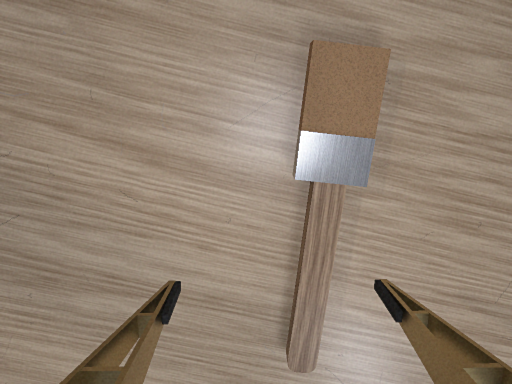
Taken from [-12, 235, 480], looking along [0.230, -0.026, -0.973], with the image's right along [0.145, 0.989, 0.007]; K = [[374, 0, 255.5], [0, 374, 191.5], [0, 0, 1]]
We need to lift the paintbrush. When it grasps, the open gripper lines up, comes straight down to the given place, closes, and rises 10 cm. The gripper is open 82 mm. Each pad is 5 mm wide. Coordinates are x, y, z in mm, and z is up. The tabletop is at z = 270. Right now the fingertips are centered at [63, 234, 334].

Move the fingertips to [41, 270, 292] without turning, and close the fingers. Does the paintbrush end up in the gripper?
No.
